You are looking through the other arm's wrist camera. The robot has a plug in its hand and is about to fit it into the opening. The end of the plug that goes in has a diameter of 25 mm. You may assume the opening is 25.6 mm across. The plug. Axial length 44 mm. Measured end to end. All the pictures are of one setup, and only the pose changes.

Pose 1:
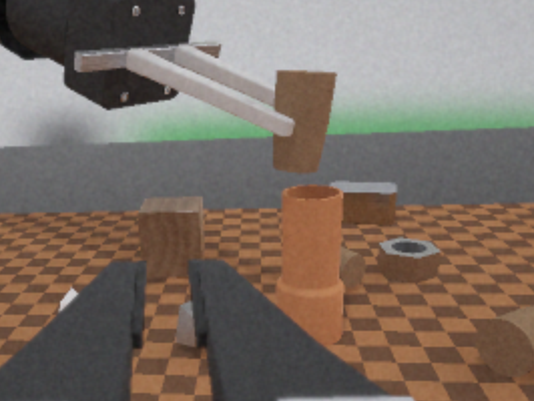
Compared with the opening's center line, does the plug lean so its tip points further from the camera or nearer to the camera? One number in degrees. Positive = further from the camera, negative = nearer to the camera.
-2

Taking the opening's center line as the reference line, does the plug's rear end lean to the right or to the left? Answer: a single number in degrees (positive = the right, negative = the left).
5
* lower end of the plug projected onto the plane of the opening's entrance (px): [294, 194]

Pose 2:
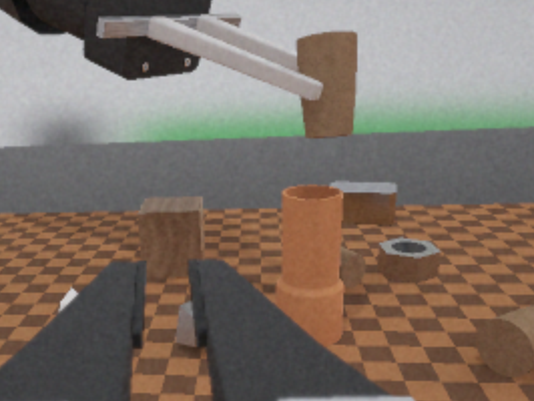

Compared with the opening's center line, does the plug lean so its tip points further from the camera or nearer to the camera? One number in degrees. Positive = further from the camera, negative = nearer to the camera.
-11

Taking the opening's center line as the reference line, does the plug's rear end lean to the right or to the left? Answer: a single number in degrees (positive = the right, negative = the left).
-3
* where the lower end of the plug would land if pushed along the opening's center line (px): [326, 193]

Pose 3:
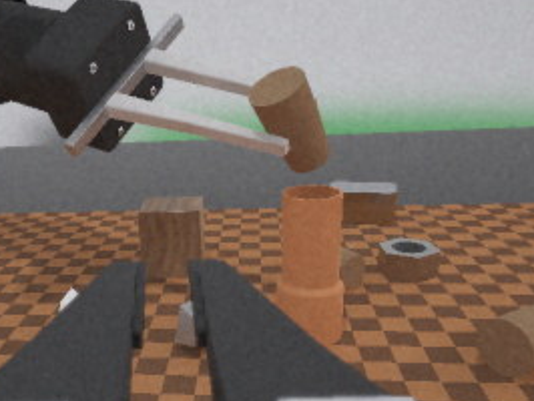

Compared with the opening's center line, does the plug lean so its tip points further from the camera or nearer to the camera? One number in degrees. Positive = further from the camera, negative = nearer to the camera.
28

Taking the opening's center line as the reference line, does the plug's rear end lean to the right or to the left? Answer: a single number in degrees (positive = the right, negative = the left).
-20
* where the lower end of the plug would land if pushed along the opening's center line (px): [308, 188]

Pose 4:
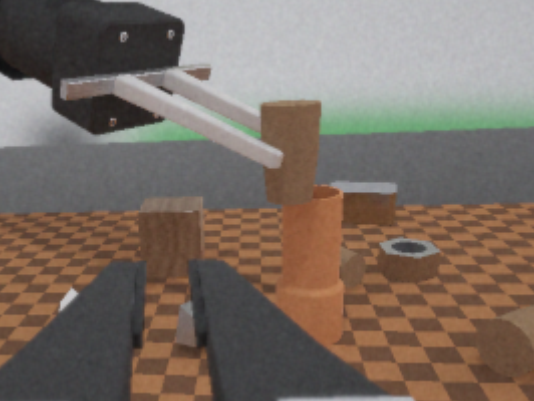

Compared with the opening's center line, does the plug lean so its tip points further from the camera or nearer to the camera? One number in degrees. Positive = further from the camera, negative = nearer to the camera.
-1

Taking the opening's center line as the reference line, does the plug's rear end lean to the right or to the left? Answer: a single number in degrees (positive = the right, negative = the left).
0
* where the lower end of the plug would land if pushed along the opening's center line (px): [289, 200]

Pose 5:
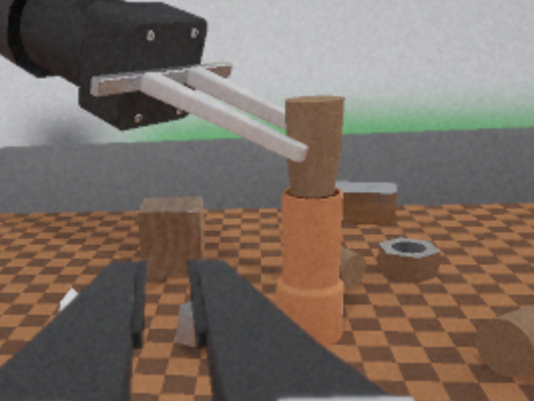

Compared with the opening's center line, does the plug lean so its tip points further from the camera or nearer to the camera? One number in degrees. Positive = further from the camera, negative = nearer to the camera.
0

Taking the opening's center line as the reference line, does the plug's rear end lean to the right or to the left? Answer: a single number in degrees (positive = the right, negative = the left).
0
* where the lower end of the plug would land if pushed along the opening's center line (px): [312, 192]

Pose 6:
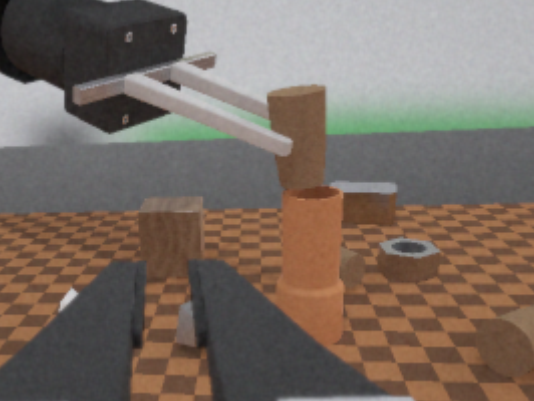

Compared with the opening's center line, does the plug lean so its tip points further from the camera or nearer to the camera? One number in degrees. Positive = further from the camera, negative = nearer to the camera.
4

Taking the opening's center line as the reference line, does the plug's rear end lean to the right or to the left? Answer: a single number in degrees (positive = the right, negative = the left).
-4
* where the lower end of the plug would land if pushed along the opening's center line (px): [301, 191]

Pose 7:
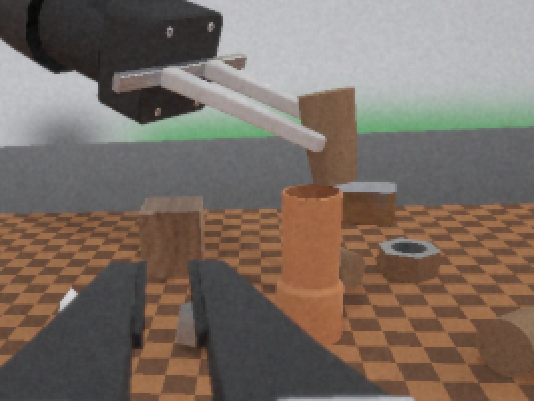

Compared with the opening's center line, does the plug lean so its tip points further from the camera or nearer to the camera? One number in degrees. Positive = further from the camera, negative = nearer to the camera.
-3

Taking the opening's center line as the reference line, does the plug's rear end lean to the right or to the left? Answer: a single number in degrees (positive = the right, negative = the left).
-8
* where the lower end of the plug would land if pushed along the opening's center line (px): [335, 185]
